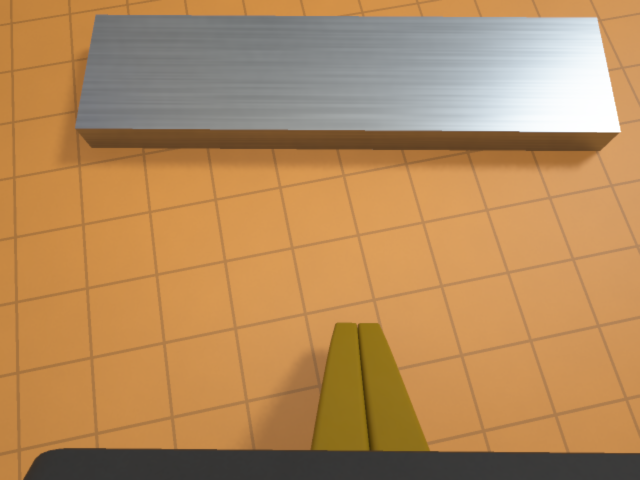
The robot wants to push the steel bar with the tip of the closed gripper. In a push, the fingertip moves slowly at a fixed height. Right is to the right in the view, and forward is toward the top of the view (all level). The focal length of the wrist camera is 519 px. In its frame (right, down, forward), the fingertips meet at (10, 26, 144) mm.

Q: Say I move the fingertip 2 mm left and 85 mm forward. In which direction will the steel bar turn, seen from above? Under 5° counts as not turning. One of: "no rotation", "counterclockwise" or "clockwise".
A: no rotation
